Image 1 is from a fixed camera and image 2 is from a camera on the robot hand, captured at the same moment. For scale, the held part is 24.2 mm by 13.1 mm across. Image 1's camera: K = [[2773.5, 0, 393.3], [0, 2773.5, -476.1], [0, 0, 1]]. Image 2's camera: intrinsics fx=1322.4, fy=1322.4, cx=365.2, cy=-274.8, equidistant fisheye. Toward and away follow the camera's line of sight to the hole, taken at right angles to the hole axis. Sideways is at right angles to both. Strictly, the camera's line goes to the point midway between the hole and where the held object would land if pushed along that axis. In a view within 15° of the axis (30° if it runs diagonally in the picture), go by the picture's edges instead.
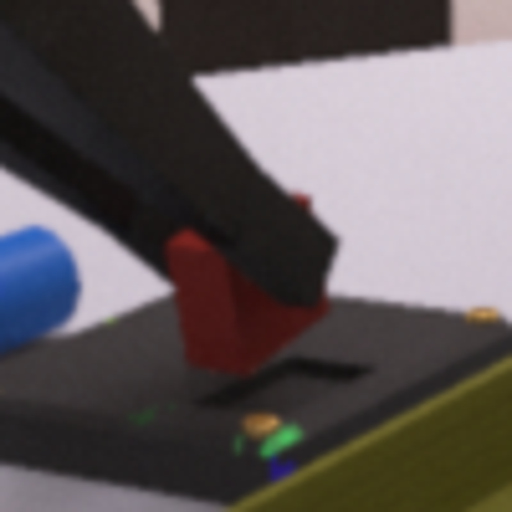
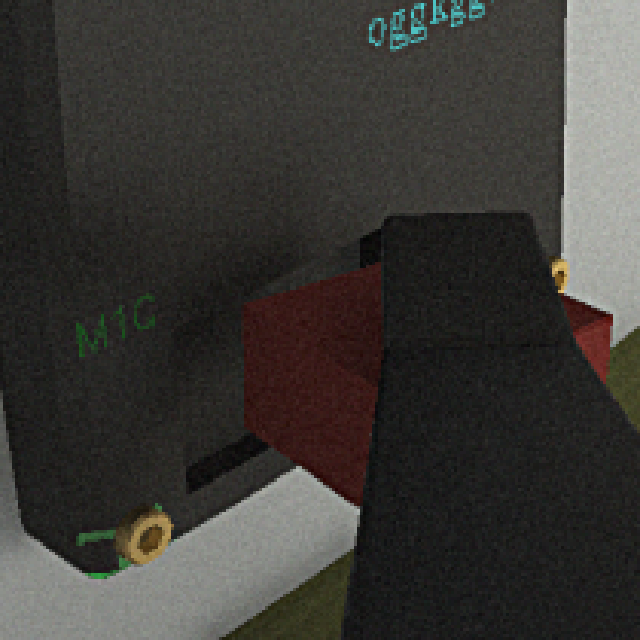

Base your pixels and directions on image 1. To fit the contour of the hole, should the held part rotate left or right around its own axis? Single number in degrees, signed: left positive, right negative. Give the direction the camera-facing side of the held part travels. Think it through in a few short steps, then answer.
Across its leading end, its midline runs from (231, 334) to (289, 345)
Matched to the hole, that would run from (229, 335) to (291, 344)
So it's rolled about 3° left
Answer: -3
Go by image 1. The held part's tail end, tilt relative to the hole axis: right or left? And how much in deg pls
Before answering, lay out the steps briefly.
Leading end at (260, 339)
10 mm back along its center line: (250, 286)
If it were straight, that would be at (257, 282)
The difference has a component of 6.8 px left
At about 5.81 px/mm, that's 6.8 / 5.81 = 1.2 mm
Its tail end leans asin(1.2 / 10) = 7° that way, so its leading end points right
Answer: left, 7°
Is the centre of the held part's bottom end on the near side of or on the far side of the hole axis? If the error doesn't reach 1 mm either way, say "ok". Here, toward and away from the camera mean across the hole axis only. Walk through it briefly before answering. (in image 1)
Image 1: leading end at (260, 339), hole at (286, 385)
Image 2: leading end at (346, 330), hole at (290, 356)
Let g be the gap along the axis, d the offset away from image 1's camera, and s the offset to the right in image 1
s ≈ -4.0 mm
In image 1 it looks 7.8 mm out along the axis: 0.96 g + 0.29 d = 7.8
In image 2 it looks -4.5 mm across the axis (down is positive): -0.97 d + 0.25 s = -4.5
Solving: g = 7.0 mm, d = 3.6 mm
Answer: far side
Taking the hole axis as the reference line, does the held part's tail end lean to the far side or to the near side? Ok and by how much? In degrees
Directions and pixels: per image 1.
near side, 9°
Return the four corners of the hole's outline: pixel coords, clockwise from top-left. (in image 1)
(188, 403), (291, 355), (380, 368), (279, 418)
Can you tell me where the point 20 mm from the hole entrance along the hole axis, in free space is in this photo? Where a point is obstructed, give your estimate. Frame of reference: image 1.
(280, 269)
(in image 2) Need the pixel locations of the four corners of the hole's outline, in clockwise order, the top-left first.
(173, 329), (384, 225), (387, 376), (187, 495)
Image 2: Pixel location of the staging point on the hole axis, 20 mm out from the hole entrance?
(453, 421)
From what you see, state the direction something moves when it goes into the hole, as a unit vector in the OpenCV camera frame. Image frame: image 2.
[-0.77, -0.02, 0.64]
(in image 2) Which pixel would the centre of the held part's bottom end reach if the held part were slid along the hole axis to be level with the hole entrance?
(291, 309)
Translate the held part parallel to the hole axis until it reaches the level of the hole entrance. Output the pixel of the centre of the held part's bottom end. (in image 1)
(262, 381)
